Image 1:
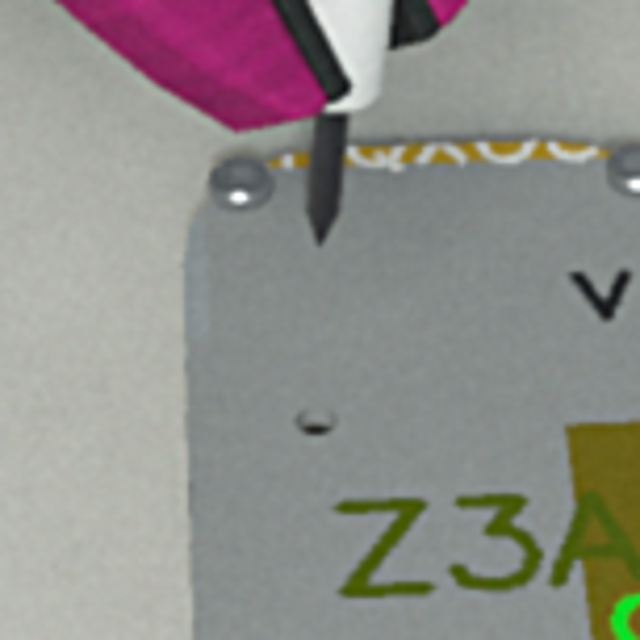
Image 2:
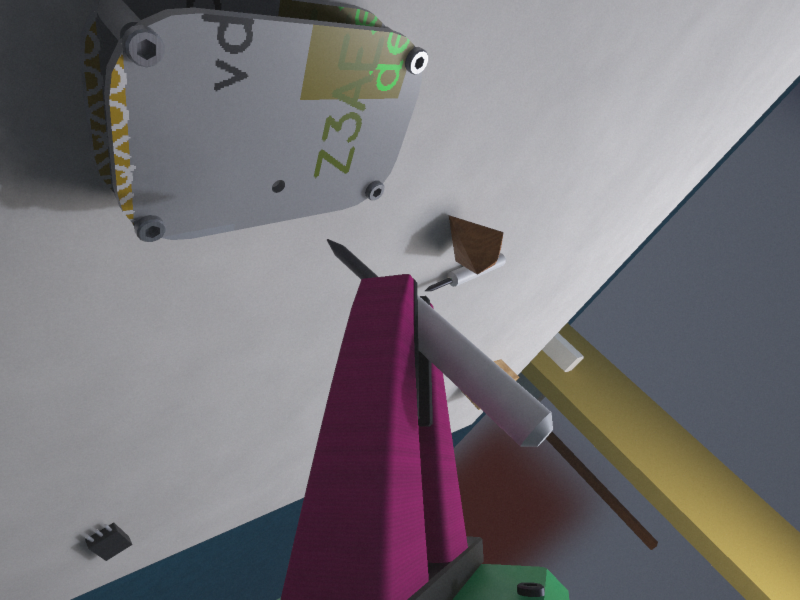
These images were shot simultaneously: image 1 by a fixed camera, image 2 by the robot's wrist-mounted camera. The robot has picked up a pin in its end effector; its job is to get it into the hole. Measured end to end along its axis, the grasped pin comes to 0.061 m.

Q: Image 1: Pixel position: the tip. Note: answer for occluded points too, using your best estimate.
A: (319,245)
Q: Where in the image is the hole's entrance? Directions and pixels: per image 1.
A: (316,420)
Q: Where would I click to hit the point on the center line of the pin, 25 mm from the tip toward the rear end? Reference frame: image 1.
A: (339,31)
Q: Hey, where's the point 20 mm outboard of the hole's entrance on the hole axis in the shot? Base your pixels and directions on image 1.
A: (317,253)
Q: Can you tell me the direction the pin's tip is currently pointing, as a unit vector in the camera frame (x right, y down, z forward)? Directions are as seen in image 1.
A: [-0.14, 0.74, 0.65]
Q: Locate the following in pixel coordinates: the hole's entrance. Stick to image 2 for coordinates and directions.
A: (278,186)
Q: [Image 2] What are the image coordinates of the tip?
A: (327,239)
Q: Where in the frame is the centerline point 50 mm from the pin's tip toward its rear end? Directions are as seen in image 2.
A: (497,394)
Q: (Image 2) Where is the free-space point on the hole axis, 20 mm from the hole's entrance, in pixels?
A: (323,237)
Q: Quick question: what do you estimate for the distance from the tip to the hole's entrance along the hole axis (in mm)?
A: 21.1 mm
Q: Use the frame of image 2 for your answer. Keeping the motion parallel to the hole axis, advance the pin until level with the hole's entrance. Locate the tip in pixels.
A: (279,185)
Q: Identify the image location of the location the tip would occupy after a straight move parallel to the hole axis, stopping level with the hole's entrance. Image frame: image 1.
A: (318,421)
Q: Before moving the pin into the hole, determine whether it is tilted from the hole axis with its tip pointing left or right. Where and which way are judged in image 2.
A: left
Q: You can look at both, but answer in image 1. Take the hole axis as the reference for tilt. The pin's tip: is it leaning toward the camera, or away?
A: away
